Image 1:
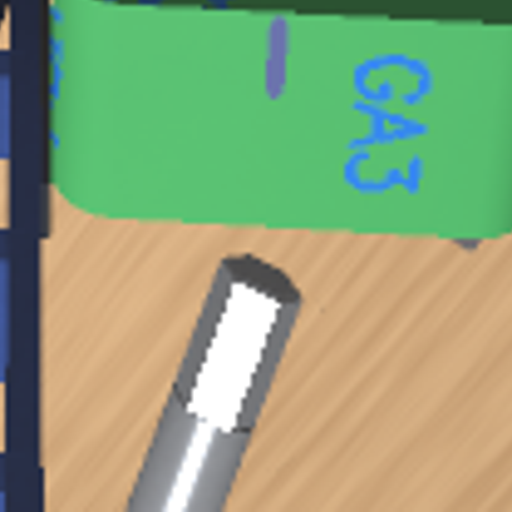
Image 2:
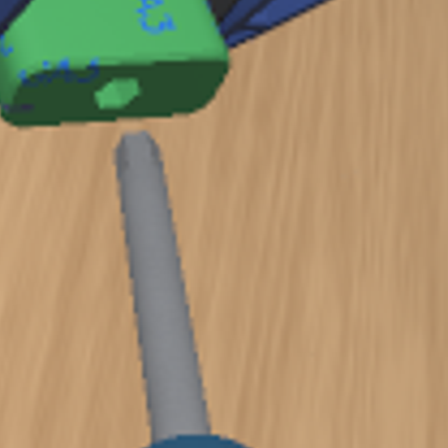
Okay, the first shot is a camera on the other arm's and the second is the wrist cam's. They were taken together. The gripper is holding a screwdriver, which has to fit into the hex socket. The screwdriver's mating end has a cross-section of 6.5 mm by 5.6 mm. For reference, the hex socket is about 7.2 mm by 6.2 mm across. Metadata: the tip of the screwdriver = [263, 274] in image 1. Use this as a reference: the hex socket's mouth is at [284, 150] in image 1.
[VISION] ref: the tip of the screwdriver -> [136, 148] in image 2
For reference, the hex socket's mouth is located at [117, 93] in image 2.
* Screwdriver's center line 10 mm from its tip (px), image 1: [214, 403]
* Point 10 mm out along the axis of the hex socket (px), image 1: [276, 253]
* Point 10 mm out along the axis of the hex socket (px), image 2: [138, 150]
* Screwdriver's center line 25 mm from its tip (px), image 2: [151, 242]
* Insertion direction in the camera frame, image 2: [-0.27, -0.83, 0.49]
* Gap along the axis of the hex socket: 11 mm
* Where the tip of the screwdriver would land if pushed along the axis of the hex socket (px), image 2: [114, 88]
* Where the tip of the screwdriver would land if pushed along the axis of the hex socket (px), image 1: [272, 164]
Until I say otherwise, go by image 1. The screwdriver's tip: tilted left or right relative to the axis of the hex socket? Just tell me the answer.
Right
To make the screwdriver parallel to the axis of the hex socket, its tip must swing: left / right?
Left
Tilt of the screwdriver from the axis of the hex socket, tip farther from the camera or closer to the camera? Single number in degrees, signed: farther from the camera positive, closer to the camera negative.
27
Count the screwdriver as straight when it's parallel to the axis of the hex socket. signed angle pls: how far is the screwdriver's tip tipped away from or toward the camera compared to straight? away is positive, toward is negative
+27°
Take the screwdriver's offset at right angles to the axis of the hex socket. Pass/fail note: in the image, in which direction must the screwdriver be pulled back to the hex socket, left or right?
Right
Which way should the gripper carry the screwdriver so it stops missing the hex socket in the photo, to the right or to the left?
It should carry it to the right.
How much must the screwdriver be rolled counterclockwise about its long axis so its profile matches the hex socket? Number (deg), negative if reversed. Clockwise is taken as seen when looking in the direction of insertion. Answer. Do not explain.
-15
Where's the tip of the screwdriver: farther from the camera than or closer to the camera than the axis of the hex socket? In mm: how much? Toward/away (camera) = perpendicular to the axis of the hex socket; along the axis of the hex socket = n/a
1 mm closer
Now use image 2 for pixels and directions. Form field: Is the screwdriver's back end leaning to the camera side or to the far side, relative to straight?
The back end leans 31° to the camera side.
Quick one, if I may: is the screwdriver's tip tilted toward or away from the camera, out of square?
Away
